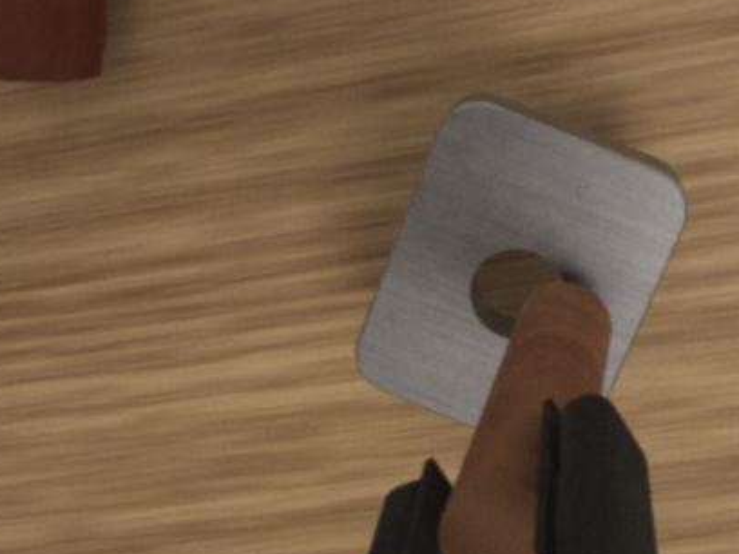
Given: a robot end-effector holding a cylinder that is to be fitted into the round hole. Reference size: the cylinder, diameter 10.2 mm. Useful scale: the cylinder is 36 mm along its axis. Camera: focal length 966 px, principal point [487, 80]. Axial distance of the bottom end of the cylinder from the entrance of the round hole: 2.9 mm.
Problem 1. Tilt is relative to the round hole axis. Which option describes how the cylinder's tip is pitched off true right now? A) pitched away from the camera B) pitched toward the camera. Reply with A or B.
B
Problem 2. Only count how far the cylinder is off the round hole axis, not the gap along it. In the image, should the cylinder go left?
Yes
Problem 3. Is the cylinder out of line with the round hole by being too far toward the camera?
No
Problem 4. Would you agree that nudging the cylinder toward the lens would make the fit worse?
No
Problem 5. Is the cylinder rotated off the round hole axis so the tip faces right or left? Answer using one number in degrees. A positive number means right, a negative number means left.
6
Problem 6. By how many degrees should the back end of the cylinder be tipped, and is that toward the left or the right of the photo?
6°, toward the right.
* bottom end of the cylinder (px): [565, 325]
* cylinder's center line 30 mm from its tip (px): [519, 493]
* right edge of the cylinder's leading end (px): [611, 333]
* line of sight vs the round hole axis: 23 degrees
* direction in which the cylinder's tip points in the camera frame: [0.20, -0.20, 0.96]
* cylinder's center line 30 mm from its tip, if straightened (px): [557, 486]
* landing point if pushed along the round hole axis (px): [565, 314]
